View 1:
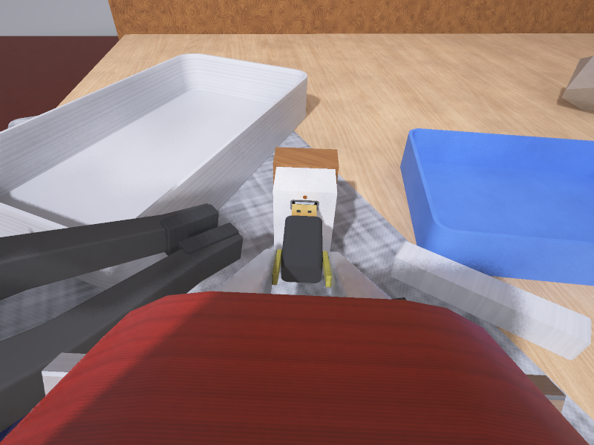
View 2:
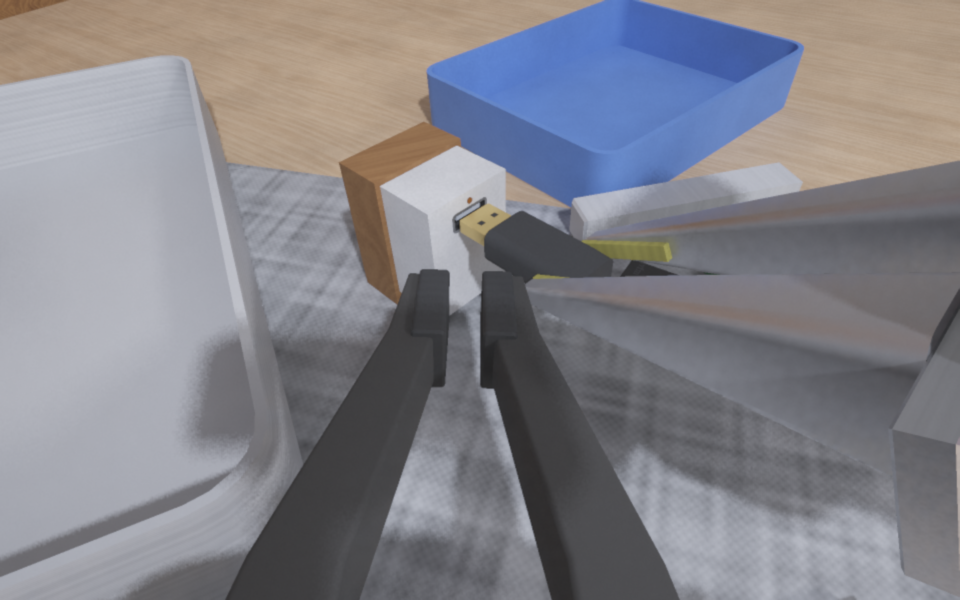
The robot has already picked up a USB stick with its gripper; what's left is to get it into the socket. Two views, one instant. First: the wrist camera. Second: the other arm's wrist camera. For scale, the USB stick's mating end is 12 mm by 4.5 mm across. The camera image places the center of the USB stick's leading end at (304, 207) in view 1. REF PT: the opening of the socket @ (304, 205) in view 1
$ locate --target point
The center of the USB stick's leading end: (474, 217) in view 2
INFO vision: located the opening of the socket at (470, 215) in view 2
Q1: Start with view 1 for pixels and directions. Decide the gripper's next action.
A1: It's lined up and straight, so guide it straight in.
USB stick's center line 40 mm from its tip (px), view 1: (301, 268)
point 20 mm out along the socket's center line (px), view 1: (303, 232)
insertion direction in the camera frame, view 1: [0.04, -0.66, 0.75]
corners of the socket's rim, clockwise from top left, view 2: (454, 217), (484, 198), (485, 212), (455, 231)
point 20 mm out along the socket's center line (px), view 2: (520, 243)
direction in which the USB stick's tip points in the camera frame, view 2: [-0.70, -0.48, 0.53]
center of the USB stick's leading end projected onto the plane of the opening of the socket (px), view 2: (469, 214)
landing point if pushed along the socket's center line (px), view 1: (304, 205)
